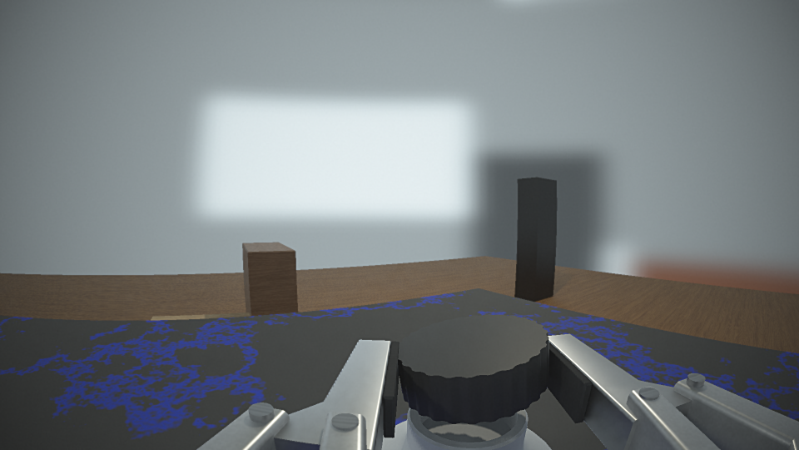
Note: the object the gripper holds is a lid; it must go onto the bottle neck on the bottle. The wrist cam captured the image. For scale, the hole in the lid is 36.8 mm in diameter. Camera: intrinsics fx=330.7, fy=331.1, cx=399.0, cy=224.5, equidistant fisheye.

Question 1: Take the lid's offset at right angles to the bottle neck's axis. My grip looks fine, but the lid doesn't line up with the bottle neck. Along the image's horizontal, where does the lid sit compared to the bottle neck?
To the right of it.
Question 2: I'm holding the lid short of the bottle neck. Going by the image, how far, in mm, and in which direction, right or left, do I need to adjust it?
1.1 mm, left
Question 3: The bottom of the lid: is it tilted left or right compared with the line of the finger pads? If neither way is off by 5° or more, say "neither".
Right
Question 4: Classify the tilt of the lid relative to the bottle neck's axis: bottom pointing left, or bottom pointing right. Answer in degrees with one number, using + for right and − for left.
+8
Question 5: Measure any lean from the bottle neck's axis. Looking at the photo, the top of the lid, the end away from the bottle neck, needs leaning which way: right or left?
right
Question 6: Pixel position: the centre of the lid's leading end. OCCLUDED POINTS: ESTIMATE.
[475, 380]
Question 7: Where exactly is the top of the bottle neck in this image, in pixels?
[468, 412]
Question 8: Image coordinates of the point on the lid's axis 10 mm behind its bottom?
[472, 350]
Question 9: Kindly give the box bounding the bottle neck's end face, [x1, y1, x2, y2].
[410, 385, 525, 448]
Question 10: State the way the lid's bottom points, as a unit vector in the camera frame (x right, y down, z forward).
[0.14, 0.99, 0.03]
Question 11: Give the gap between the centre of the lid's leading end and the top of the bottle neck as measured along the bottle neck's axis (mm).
11.0 mm
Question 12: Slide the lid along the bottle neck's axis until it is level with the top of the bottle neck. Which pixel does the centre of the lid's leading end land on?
[472, 411]
